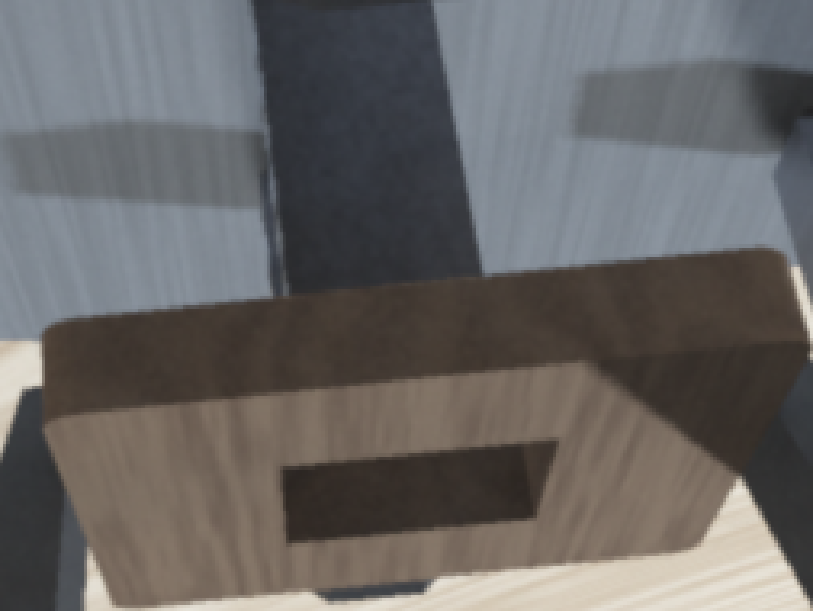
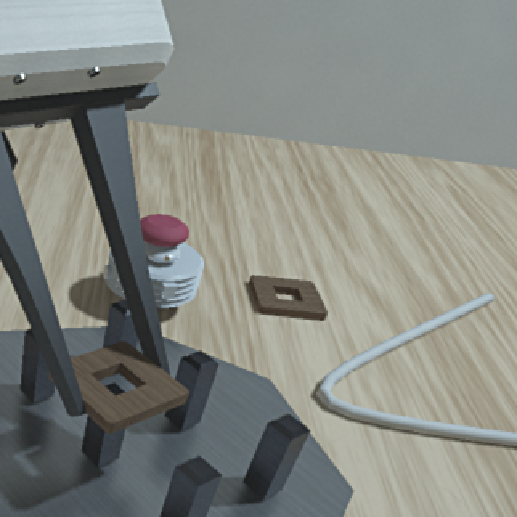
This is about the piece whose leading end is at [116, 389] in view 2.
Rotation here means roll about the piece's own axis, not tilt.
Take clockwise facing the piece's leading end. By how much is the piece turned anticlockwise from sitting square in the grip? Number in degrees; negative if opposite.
0.0
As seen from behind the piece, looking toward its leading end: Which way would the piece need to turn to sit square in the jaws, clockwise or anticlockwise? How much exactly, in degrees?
0.0 deg
